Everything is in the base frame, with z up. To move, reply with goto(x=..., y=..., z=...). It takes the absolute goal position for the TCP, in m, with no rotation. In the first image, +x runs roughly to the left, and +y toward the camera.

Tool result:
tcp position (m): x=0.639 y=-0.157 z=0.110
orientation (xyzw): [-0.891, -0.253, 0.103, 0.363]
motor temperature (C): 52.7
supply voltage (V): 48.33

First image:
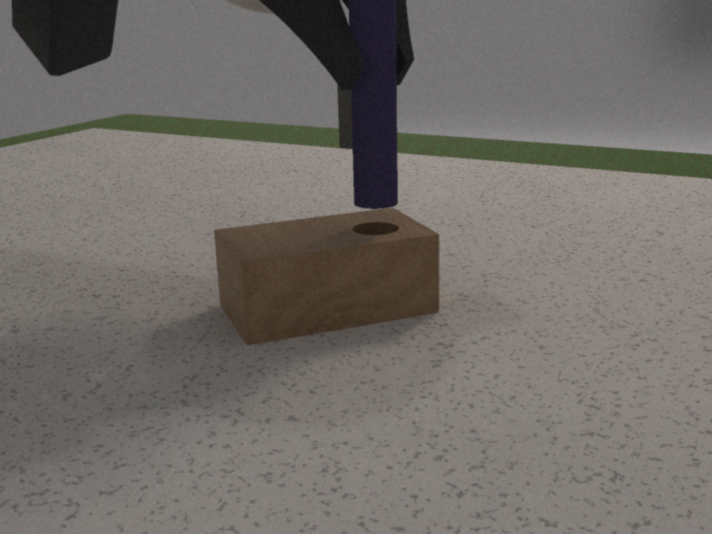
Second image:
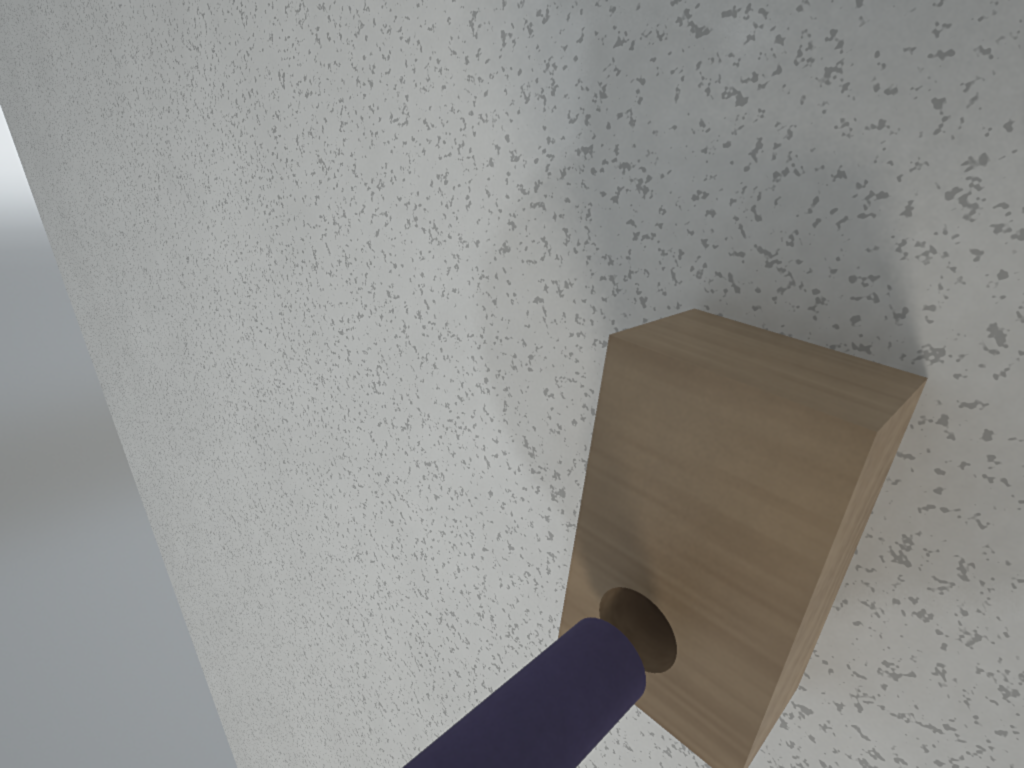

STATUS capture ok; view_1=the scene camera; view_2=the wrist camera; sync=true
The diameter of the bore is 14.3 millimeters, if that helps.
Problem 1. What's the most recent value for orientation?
[-0.891, -0.253, 0.103, 0.363]

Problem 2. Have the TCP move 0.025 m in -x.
goto(x=0.614, y=-0.157, z=0.110)
